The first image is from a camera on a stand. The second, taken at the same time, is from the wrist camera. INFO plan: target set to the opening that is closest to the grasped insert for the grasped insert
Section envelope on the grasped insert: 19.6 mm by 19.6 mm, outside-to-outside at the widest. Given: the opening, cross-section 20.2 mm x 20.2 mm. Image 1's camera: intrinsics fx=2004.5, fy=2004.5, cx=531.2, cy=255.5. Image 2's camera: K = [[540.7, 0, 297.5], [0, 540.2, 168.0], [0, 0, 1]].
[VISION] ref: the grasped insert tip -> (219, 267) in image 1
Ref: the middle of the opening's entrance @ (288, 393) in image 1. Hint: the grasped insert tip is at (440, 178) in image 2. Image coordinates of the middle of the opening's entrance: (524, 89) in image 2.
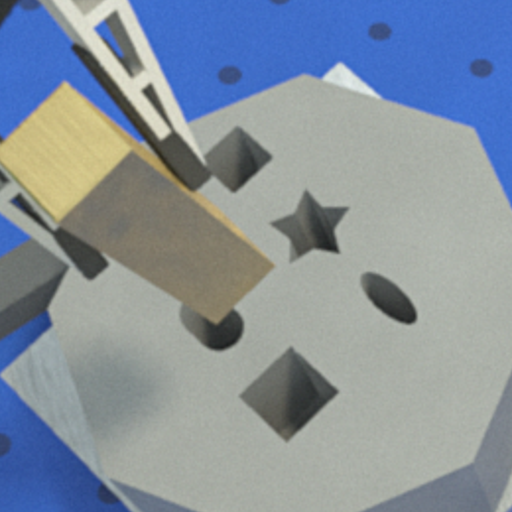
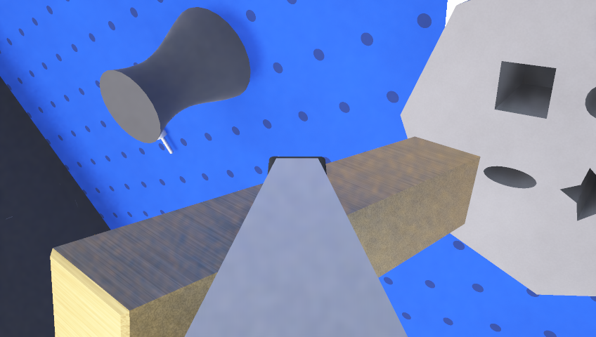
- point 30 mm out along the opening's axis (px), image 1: (265, 355)
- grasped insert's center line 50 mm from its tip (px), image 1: (153, 219)
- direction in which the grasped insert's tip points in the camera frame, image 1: [0.14, 0.21, 0.97]
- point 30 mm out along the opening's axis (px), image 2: (500, 112)
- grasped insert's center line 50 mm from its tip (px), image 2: (330, 228)
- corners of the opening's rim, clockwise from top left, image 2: (501, 61), (556, 68), (546, 118), (494, 109)
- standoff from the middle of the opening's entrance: 84.7 mm
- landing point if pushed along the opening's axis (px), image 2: (524, 95)
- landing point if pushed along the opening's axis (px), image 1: (293, 387)

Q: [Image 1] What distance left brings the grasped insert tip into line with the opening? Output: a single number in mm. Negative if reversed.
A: 1.2

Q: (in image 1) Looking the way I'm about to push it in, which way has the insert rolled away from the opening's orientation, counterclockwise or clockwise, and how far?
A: Clockwise, 2.1°.

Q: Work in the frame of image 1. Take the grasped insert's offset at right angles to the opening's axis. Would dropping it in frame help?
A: Yes

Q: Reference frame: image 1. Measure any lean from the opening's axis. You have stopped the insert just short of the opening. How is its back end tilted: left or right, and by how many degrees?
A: Left, 2.2°

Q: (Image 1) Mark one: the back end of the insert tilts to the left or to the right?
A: left

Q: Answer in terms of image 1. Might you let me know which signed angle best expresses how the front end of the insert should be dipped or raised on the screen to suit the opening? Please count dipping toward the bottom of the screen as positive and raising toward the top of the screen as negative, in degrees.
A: +11.0°
